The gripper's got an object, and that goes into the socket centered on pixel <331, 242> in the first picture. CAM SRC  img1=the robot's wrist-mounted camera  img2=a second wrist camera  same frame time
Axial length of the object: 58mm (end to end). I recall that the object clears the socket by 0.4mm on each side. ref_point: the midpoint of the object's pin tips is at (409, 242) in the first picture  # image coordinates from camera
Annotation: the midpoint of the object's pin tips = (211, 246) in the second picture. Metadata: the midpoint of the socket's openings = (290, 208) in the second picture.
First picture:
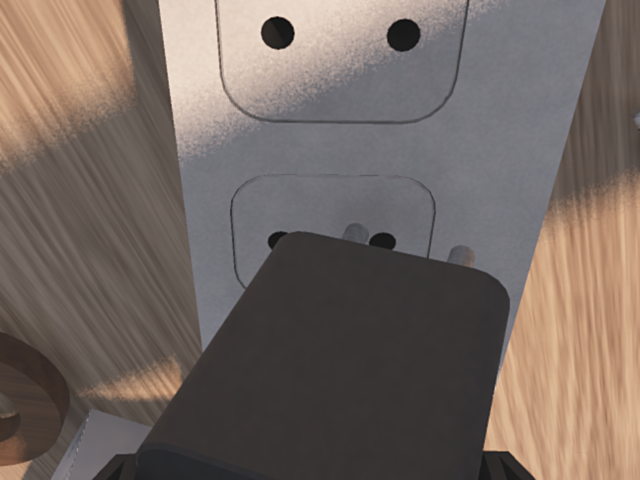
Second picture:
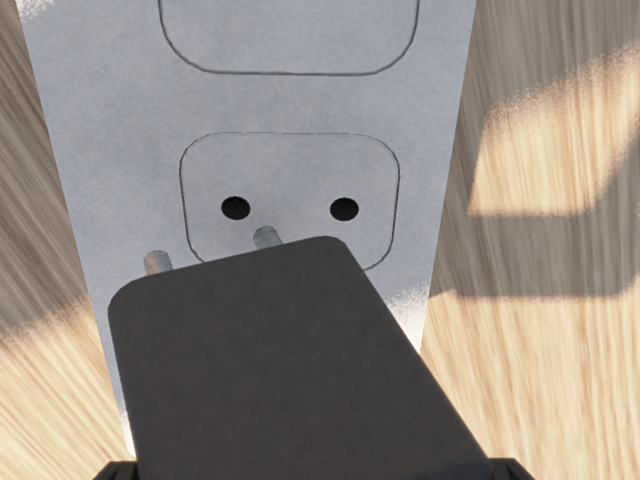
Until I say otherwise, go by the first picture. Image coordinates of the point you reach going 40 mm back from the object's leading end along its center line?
(338, 414)

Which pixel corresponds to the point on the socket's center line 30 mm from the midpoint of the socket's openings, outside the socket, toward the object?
(337, 364)

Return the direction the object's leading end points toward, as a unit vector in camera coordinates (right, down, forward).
[0.34, -0.57, 0.75]

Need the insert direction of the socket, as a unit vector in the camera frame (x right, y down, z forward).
[-0.01, -0.61, 0.79]

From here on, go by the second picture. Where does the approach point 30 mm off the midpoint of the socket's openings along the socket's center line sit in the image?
(285, 332)

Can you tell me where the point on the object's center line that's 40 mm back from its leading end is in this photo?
(286, 426)

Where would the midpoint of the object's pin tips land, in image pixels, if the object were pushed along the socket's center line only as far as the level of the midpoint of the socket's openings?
(214, 227)

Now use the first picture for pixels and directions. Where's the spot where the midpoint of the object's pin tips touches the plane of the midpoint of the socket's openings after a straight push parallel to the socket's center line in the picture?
(406, 224)

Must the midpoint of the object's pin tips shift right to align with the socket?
No

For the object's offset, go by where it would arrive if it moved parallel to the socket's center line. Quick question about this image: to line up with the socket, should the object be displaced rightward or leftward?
It should be displaced leftward.

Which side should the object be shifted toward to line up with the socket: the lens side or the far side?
the far side

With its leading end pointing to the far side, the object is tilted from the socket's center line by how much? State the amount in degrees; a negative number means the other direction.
+3

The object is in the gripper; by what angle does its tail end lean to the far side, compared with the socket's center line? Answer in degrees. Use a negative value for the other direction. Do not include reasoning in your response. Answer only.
-3

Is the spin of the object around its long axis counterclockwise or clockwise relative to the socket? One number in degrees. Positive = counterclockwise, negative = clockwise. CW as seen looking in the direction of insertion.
+1

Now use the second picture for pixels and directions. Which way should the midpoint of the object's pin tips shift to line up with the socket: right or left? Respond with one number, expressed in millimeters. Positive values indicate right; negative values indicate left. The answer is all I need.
+12.9

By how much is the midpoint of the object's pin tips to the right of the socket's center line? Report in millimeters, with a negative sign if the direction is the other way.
-12.9

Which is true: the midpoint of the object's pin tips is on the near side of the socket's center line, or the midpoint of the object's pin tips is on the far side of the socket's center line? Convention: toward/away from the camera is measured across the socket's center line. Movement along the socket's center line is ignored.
Far side

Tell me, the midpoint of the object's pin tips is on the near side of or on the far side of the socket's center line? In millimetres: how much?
Far side, 6.0 mm
